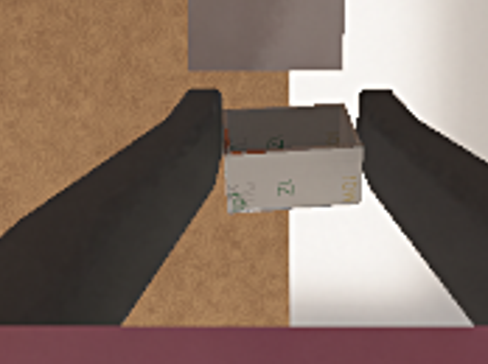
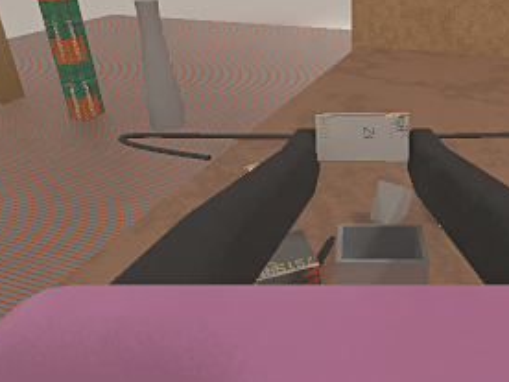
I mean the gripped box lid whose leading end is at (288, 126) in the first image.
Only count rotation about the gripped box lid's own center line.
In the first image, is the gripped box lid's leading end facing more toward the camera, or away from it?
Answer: toward

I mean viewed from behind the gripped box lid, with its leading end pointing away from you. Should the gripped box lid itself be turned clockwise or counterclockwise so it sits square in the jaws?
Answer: counterclockwise

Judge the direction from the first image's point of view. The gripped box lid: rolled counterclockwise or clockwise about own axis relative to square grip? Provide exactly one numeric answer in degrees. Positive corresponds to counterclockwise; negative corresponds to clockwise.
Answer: 6

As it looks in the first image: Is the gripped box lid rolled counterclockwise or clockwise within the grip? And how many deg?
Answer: counterclockwise, 6°

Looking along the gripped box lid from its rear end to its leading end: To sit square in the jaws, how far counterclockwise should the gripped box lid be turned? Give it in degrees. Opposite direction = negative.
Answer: 6
